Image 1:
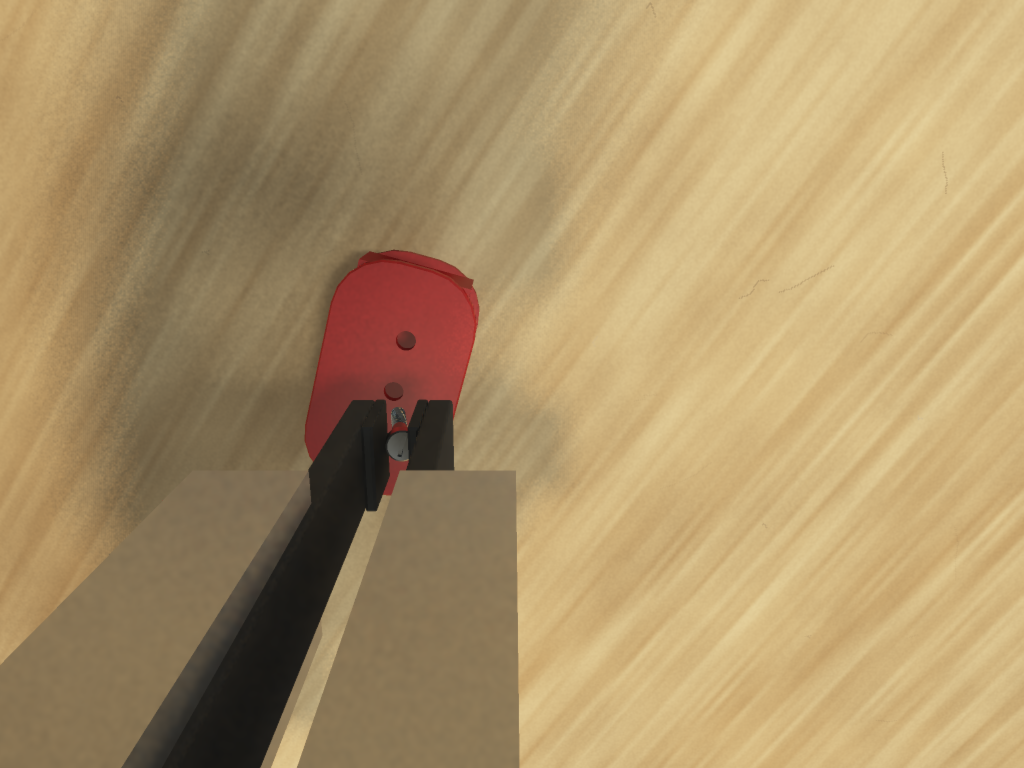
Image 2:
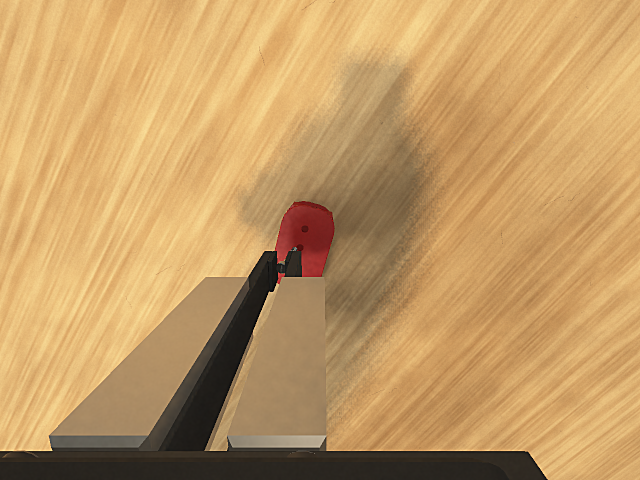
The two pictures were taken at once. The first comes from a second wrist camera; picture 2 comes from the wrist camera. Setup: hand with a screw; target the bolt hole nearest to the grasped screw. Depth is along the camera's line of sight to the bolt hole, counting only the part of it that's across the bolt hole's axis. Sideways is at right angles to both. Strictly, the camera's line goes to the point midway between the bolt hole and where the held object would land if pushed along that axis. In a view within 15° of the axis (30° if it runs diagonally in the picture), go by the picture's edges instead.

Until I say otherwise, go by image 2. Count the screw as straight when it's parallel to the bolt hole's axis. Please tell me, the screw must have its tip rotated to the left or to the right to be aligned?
To the left.
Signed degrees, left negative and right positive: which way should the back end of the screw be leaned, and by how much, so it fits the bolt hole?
+8.0°
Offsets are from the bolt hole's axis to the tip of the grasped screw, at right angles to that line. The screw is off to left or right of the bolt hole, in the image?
Left
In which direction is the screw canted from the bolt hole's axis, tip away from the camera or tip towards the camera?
towards
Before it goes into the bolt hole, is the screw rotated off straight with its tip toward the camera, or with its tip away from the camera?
It's rotated with its tip toward the camera.
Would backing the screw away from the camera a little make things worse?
No
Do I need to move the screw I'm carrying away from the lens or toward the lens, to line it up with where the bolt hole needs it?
I need to move it away from the lens.
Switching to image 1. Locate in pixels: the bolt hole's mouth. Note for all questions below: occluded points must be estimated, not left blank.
x=393, y=391
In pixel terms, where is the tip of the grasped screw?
x=398, y=413
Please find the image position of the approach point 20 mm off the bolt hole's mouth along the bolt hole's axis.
x=378, y=423
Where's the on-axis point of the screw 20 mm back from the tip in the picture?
x=401, y=440
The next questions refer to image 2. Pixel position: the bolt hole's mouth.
x=300, y=247
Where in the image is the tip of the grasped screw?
x=294, y=249
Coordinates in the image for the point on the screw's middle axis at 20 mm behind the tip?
x=284, y=265
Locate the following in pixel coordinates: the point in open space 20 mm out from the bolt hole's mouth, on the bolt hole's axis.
x=297, y=259
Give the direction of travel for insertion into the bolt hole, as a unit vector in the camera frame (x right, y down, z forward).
[0.00, -0.29, 0.96]
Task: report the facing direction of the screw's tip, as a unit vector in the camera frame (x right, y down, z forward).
[0.17, -0.37, 0.91]
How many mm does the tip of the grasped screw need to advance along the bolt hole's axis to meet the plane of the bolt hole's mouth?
8.8 mm
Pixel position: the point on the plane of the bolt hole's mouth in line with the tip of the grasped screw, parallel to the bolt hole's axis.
x=296, y=244
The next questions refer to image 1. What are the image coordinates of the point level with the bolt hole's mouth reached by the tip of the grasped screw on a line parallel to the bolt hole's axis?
x=403, y=400
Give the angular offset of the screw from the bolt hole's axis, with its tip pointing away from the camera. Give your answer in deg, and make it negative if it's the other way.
9.0
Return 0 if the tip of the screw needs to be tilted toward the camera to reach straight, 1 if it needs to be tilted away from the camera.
0
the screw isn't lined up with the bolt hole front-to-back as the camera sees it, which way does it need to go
forward, toward the camera
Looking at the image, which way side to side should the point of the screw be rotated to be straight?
Right
